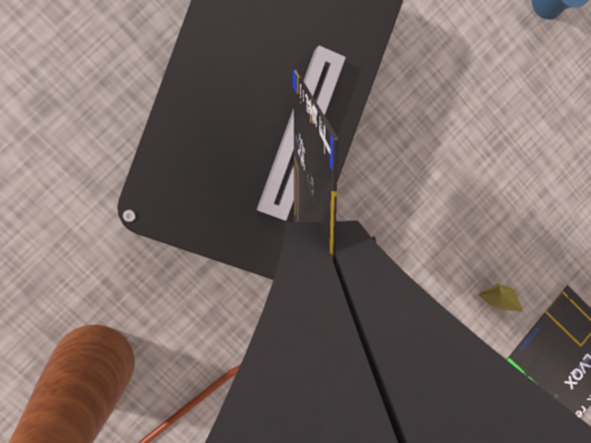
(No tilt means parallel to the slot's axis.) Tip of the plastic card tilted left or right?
Right
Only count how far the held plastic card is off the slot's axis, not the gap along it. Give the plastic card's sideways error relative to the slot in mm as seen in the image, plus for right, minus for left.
-6.9 mm
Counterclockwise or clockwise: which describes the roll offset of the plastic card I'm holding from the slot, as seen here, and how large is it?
Counterclockwise, 23°.
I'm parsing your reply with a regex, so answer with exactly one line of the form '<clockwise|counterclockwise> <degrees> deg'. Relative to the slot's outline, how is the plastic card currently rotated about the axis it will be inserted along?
counterclockwise 23 deg
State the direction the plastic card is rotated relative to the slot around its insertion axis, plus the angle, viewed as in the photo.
counterclockwise, 23°
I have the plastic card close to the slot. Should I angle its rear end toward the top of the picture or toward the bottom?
Top
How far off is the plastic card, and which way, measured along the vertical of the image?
8.9 mm toward the bottom
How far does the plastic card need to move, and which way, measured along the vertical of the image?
8.9 mm toward the top
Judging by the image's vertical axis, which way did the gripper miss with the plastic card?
Down
